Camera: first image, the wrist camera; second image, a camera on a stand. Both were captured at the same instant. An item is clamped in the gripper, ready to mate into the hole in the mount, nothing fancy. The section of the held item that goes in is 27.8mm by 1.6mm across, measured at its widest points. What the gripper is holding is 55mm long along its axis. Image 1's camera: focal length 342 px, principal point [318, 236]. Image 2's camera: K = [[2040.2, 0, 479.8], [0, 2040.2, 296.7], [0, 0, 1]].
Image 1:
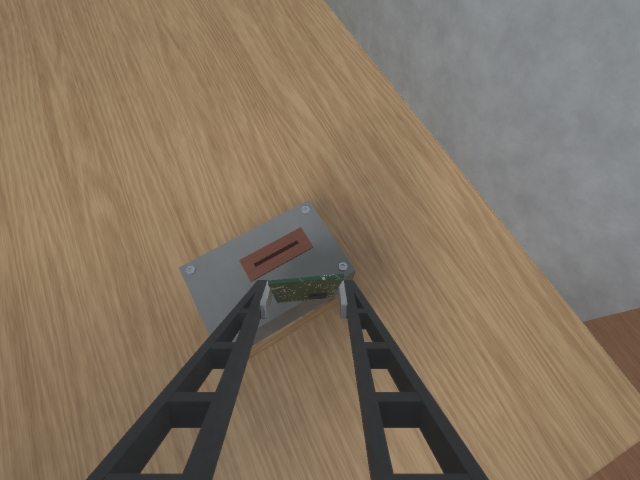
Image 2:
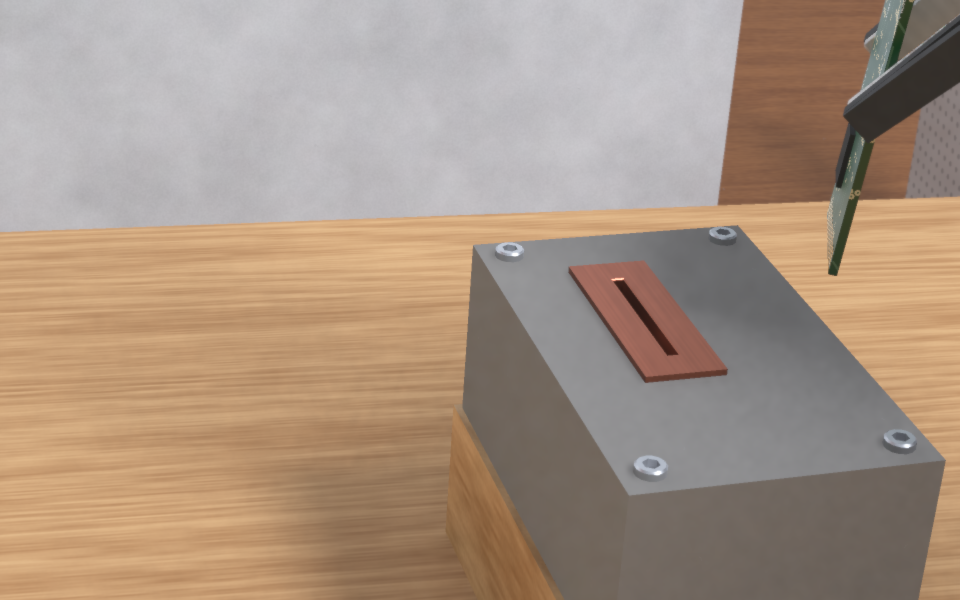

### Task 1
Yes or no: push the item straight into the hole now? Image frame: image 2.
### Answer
No. Tilt the item's tail end 6° to the left and 3° toward the viewer, pivoting on its tip. Turn it 25° anticlockwise, as seen from its tail end. Move the item 3.09 cm to the left and 1.45 cm toward the viewer. Then push it straight in.
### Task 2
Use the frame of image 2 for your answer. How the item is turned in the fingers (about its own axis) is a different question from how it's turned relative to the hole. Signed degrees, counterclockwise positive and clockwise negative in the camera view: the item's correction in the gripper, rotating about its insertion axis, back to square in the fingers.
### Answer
-6°
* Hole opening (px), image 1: [276, 253]
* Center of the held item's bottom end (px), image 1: [304, 299]
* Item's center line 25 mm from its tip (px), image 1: [305, 291]
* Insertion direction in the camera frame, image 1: [0.00, 0.40, 0.92]
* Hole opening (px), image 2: [644, 315]
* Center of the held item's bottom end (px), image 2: [831, 244]
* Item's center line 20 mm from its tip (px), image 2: [860, 141]
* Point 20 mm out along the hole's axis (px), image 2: [656, 213]
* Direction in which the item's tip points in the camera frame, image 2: [-0.17, 0.88, 0.44]
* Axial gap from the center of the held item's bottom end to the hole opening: 1.16 cm
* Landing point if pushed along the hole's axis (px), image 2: [822, 301]
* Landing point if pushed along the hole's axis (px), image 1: [305, 303]
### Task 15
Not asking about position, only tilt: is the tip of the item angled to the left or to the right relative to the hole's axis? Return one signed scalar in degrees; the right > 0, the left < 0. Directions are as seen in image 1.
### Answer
-1
